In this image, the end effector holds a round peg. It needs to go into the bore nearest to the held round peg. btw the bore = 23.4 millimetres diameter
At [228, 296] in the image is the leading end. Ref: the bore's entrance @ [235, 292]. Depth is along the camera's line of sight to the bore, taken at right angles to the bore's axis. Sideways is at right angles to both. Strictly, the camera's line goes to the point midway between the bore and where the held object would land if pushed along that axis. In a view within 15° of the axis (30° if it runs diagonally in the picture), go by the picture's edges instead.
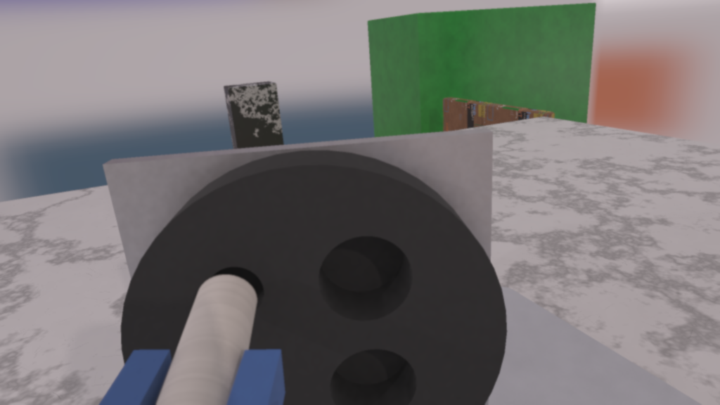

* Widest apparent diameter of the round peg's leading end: 49 px
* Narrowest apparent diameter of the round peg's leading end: 39 px
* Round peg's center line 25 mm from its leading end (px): [216, 339]
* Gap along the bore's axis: 11 mm
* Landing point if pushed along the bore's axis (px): [233, 283]

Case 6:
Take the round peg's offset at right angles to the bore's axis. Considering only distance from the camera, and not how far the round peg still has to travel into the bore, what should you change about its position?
Move it farther from the camera

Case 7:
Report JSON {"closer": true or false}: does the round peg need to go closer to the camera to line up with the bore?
{"closer": false}

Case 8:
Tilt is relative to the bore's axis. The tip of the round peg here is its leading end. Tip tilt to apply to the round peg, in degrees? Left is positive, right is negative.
-3°

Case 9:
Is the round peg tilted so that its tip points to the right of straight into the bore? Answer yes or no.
no

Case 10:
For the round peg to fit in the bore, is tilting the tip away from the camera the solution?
Yes

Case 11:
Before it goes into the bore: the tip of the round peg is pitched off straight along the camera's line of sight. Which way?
Toward the lens
